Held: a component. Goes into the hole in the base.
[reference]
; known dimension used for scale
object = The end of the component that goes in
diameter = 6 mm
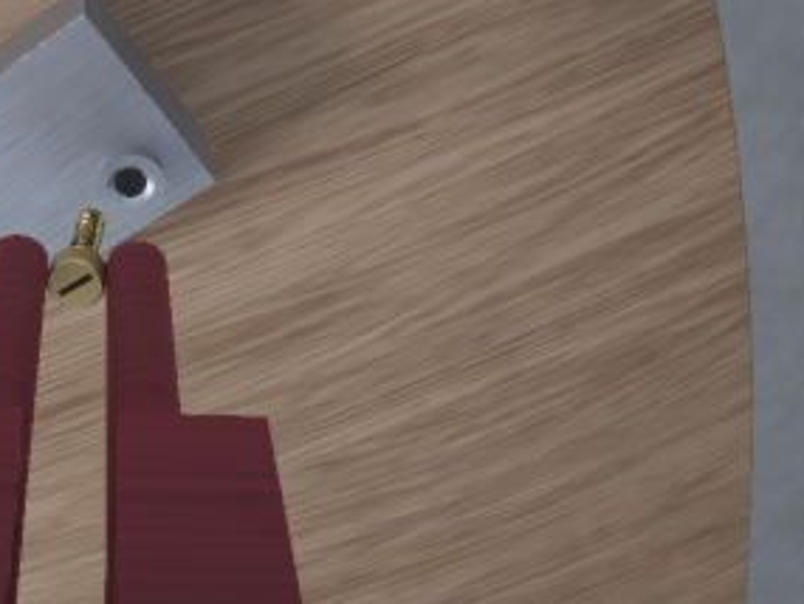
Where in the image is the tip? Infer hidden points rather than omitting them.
(92, 219)
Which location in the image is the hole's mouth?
(130, 185)
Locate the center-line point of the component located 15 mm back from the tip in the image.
(82, 256)
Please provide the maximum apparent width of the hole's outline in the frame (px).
33
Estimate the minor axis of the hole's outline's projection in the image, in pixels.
29
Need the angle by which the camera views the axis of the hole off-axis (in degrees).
28
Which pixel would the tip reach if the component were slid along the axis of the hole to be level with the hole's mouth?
(92, 194)
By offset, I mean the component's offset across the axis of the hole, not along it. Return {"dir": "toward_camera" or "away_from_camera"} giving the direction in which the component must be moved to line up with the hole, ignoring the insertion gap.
{"dir": "toward_camera"}
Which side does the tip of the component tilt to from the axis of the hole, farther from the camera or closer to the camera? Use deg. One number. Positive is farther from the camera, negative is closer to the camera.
1
